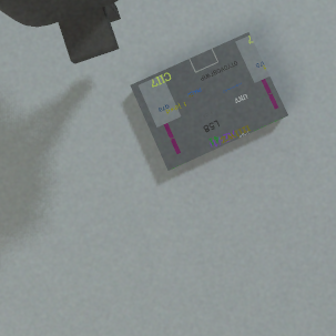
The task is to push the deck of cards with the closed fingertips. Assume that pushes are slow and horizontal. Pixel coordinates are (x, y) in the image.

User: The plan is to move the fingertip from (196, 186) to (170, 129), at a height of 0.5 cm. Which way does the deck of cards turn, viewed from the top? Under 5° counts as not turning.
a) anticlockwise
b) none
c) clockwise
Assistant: c
